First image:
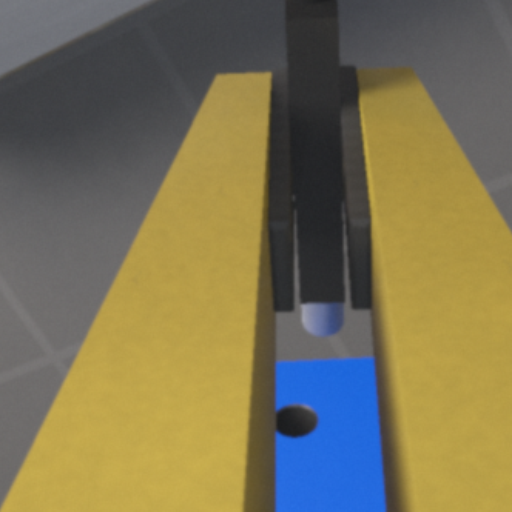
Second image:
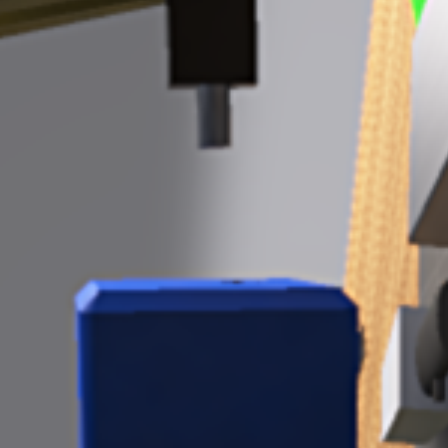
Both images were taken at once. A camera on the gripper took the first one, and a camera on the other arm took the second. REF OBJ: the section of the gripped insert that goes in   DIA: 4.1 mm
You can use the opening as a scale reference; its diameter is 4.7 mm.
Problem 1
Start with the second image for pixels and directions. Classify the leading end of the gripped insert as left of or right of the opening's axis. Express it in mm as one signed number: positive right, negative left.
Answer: -2.4
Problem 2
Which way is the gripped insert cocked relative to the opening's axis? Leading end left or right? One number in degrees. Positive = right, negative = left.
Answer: +1.4
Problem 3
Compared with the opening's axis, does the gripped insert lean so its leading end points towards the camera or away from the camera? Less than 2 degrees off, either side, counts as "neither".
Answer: neither
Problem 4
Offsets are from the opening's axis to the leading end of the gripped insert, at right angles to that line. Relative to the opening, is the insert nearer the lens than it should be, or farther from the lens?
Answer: Nearer
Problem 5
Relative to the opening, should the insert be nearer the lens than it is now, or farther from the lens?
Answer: Farther
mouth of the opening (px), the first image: (295, 420)
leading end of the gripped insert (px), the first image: (323, 322)
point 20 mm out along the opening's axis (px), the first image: (285, 275)
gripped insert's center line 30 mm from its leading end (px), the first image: (313, 57)
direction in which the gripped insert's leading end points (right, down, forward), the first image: [0.06, 0.85, 0.53]
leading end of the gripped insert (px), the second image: (214, 147)
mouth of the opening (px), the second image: (234, 282)
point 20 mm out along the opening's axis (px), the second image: (234, 117)
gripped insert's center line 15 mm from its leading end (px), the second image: (210, 15)
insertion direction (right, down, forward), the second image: [0.01, 0.99, 0.17]
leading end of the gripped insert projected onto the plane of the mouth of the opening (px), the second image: (215, 283)
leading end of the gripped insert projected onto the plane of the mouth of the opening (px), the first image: (329, 439)
